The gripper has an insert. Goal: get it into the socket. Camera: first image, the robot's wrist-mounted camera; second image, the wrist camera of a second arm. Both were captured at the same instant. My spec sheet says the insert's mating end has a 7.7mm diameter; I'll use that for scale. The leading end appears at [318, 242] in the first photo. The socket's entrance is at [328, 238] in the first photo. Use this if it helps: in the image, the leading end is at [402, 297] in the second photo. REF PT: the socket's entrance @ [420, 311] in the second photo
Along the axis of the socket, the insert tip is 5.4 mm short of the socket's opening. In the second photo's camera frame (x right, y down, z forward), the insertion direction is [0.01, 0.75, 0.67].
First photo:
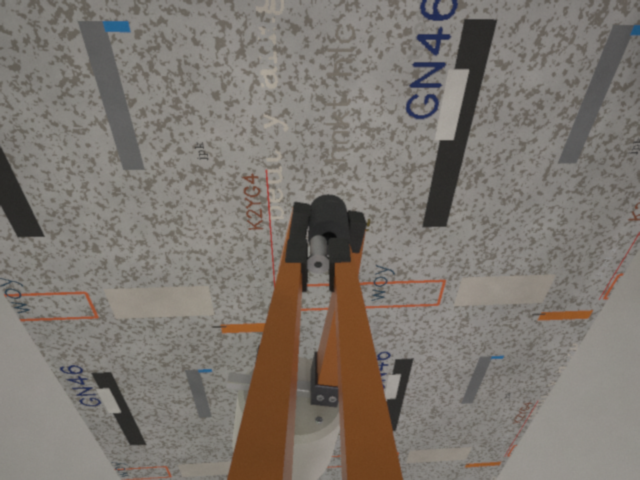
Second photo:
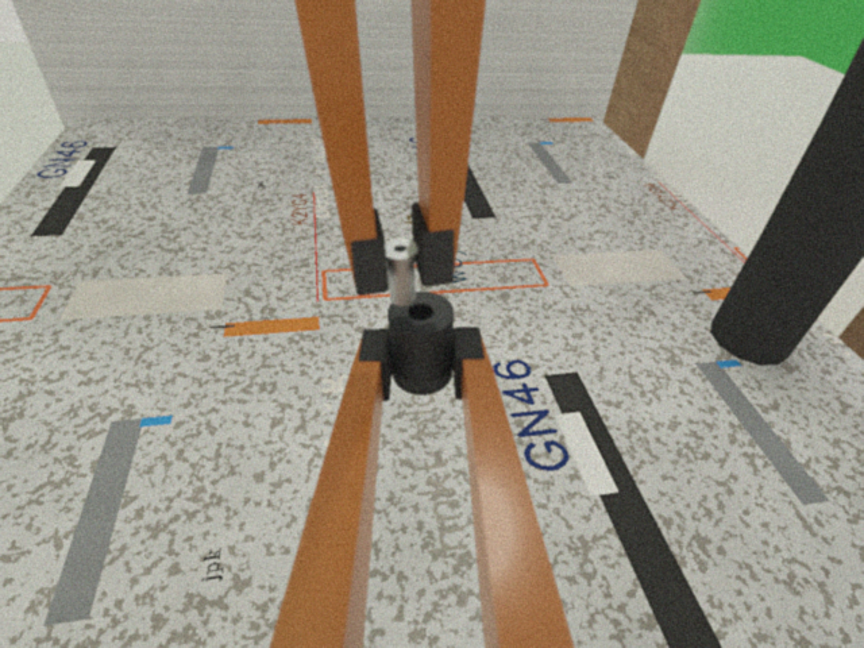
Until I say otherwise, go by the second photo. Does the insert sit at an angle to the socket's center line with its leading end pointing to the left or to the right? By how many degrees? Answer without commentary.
0 degrees
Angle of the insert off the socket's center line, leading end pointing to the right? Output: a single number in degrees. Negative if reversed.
0
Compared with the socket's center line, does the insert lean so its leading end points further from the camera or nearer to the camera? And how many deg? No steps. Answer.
0 degrees
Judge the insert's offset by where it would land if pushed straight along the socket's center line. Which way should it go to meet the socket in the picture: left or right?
Right
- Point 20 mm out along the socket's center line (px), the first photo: [329, 263]
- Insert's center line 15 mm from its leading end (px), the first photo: [318, 261]
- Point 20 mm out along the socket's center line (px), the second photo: [419, 257]
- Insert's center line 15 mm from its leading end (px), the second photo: [400, 256]
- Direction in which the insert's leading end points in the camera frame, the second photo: [0.01, 0.75, 0.67]
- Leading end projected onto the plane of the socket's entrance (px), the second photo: [403, 311]
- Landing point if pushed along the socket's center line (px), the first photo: [318, 236]
